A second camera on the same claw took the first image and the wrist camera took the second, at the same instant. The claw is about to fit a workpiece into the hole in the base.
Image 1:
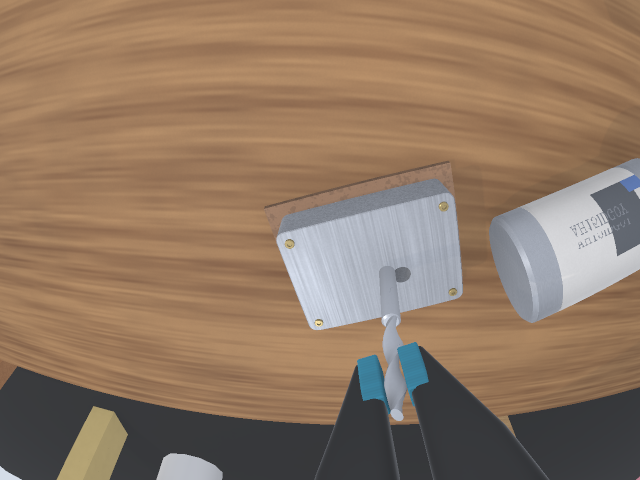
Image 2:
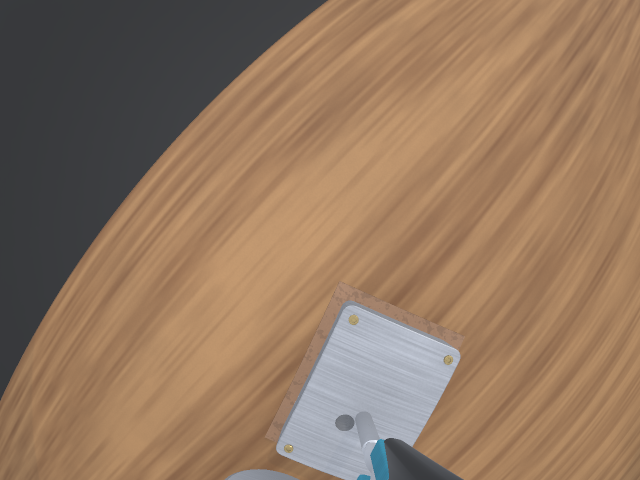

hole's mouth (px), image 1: (401, 274)
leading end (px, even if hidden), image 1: (386, 271)
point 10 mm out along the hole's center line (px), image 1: (405, 287)
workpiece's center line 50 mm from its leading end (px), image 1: (393, 357)
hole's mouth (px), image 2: (344, 422)
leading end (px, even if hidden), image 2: (363, 418)
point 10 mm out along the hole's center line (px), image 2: (345, 433)
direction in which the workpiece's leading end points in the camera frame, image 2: [0.02, 0.15, 0.99]
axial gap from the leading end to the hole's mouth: 3.0 mm
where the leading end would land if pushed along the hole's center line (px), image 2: (362, 415)
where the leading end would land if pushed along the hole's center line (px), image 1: (386, 268)

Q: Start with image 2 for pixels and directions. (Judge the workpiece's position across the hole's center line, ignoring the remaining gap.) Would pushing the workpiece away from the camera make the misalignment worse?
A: No

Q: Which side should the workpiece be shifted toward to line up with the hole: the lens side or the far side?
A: the far side

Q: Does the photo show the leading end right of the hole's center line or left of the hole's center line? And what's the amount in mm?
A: right, 8.1 mm

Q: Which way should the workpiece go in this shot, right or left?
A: It should go left.

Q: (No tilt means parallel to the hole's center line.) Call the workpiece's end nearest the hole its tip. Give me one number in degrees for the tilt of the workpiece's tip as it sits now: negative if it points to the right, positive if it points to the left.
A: +2°

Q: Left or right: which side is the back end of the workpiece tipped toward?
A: Right

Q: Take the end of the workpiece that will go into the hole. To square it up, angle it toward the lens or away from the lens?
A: Toward the lens

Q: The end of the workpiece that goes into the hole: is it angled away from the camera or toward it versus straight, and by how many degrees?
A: Away from the camera, 5°
